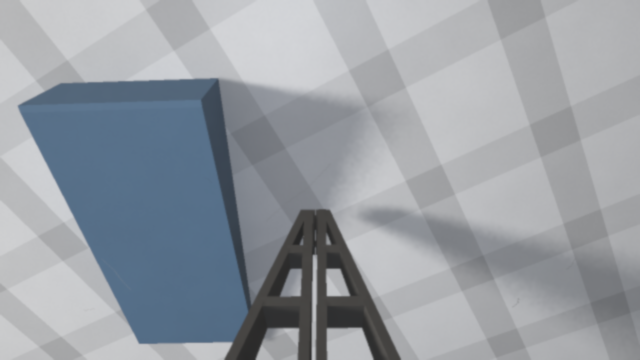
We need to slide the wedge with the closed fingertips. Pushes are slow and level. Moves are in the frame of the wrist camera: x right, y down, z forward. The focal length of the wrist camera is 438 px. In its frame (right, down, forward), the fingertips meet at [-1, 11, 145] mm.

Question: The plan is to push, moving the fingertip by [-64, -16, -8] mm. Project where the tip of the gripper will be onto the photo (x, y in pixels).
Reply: [110, 166]

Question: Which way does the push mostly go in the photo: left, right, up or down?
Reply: left

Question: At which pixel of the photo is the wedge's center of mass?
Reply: [159, 207]

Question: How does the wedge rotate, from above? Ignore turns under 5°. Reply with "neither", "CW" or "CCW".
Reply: CCW

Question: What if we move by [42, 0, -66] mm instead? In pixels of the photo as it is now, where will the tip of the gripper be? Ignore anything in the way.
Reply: [547, 243]

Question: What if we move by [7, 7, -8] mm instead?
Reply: [338, 239]
